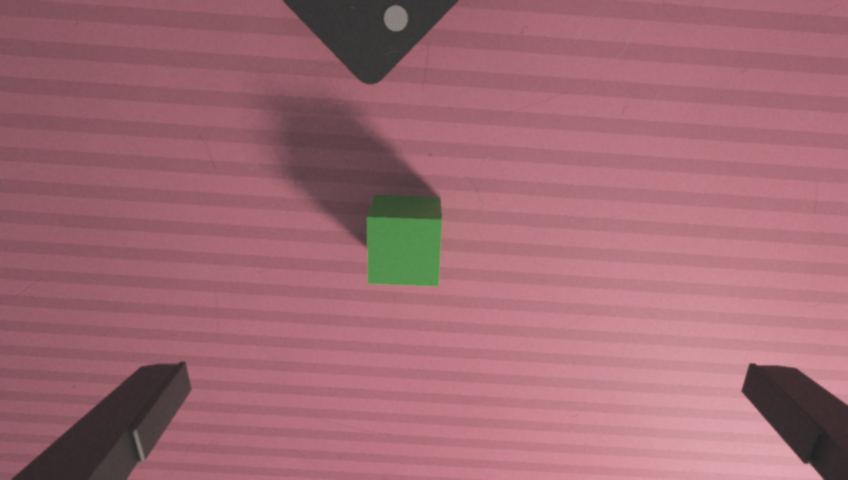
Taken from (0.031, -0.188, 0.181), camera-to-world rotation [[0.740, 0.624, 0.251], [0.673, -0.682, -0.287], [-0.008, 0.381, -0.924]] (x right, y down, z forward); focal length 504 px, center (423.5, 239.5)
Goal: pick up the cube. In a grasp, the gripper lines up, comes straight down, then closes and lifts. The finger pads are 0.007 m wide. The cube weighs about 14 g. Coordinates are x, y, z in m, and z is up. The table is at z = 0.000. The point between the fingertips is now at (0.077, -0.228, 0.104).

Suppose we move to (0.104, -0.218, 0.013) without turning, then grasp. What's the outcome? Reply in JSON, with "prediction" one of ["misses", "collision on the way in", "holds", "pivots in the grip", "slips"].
{"prediction": "collision on the way in"}
